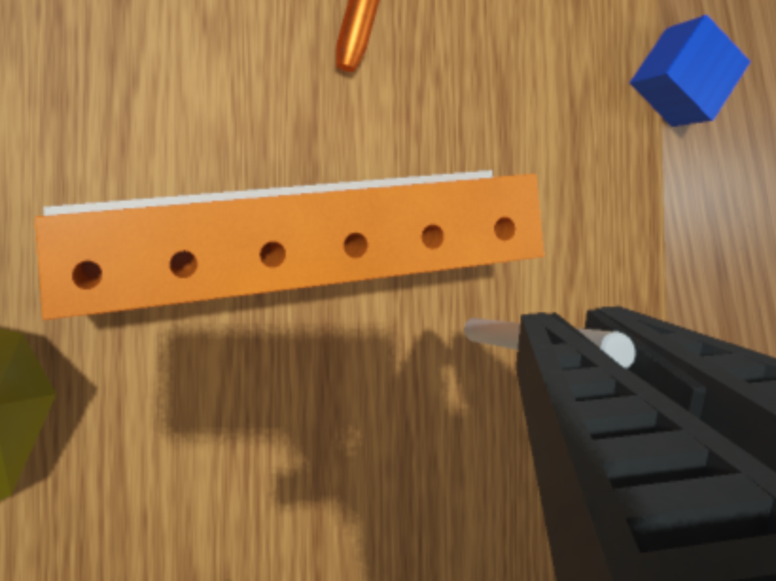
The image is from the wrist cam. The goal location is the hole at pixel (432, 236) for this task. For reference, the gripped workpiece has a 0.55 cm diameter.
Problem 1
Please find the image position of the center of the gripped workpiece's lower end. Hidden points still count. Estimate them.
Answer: (474, 329)
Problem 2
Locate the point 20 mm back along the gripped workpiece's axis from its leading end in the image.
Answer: (517, 336)
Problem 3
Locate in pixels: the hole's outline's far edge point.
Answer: (443, 239)
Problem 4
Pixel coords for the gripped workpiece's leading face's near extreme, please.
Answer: (463, 327)
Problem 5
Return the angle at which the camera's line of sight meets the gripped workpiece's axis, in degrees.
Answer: 25
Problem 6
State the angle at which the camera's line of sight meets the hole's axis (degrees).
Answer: 29
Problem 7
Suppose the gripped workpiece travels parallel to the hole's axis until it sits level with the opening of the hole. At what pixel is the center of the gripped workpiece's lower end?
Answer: (457, 323)
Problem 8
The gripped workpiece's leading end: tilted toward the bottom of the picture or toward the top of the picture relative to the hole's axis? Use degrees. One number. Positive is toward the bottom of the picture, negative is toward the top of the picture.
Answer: 7
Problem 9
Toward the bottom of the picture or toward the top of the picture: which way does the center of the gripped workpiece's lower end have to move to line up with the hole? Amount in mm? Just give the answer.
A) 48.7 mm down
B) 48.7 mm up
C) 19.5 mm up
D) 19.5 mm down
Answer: C
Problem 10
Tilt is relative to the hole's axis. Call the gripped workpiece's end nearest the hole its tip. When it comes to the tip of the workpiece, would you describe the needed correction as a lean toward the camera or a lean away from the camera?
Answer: Toward
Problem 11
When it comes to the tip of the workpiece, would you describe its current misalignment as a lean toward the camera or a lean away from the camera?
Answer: Away
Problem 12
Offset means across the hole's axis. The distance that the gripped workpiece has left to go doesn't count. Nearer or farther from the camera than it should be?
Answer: farther
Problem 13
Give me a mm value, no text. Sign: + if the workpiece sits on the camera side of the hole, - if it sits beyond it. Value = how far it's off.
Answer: -12.0
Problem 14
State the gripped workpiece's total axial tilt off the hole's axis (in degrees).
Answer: 12
